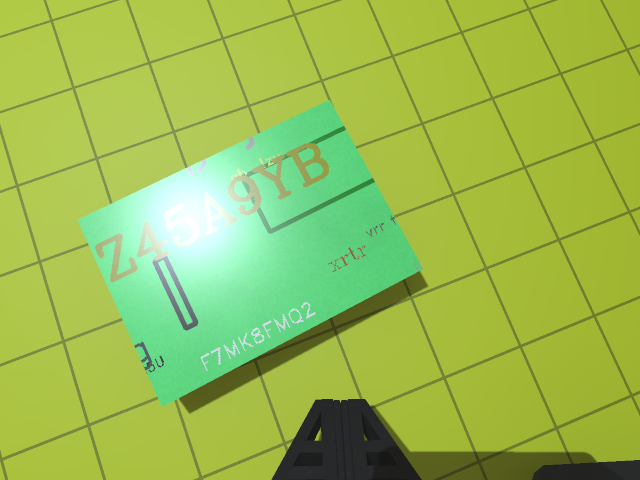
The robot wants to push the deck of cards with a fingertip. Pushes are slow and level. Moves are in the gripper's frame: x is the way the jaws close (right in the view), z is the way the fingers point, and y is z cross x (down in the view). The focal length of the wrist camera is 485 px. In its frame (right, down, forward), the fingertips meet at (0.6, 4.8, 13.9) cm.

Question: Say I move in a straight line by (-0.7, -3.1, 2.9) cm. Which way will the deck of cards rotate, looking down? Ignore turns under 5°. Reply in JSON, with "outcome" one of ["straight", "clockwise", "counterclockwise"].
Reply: {"outcome": "counterclockwise"}
